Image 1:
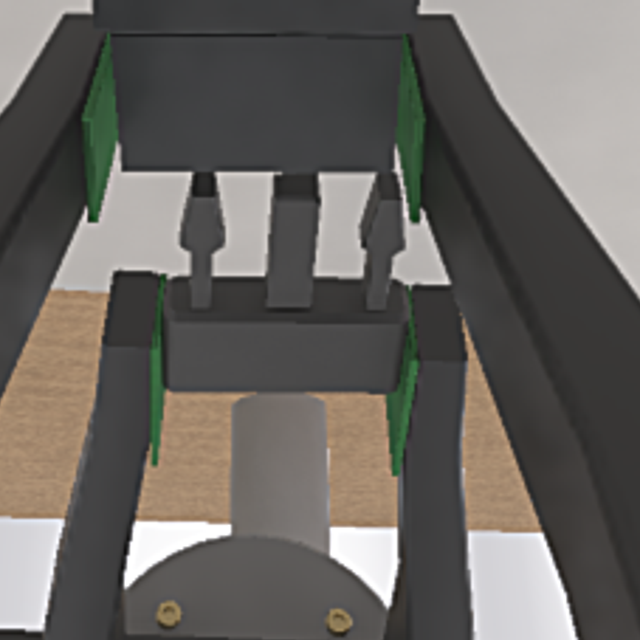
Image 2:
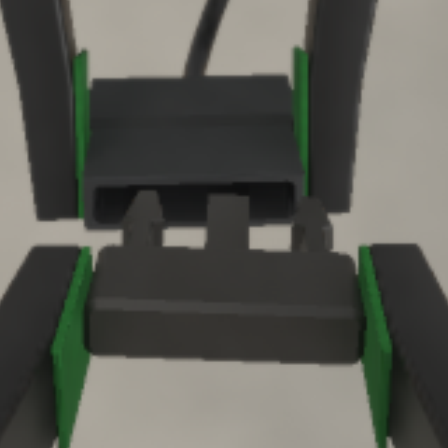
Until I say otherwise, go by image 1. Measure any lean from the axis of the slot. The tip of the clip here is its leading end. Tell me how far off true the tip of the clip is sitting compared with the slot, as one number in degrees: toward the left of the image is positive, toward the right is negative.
-3°
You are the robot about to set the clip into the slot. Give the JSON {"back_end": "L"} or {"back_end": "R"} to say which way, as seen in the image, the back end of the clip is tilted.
{"back_end": "L"}
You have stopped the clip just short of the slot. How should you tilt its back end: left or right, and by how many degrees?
Right, 3°
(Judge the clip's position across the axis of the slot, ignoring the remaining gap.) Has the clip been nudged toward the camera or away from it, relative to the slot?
Toward it
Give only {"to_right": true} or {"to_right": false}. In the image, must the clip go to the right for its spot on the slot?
{"to_right": false}
